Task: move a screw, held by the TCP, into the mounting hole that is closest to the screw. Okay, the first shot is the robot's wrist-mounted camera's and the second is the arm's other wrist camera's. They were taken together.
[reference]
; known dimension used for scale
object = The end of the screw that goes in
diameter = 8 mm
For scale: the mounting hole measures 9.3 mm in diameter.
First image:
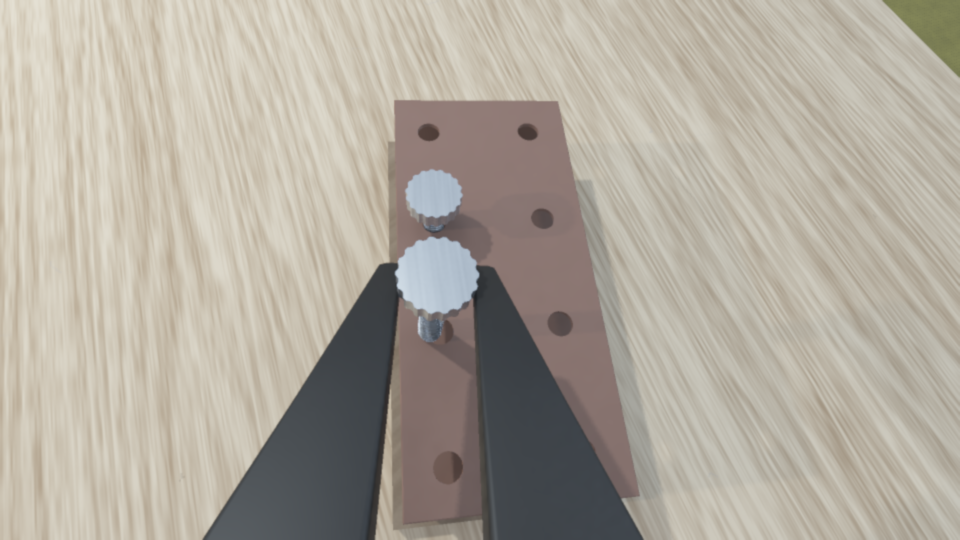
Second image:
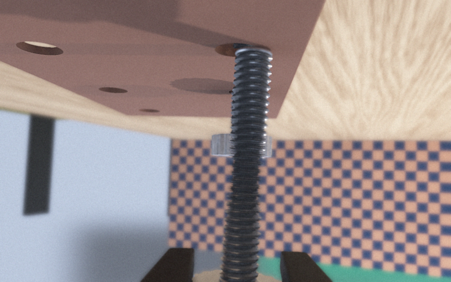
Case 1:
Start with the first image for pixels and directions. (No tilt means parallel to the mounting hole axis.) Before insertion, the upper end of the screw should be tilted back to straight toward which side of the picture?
Left

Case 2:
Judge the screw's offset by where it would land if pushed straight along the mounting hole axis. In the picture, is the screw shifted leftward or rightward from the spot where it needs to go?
It's shifted leftward.

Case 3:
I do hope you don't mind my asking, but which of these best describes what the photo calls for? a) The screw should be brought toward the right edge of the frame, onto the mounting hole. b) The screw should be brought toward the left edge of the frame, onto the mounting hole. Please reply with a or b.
a
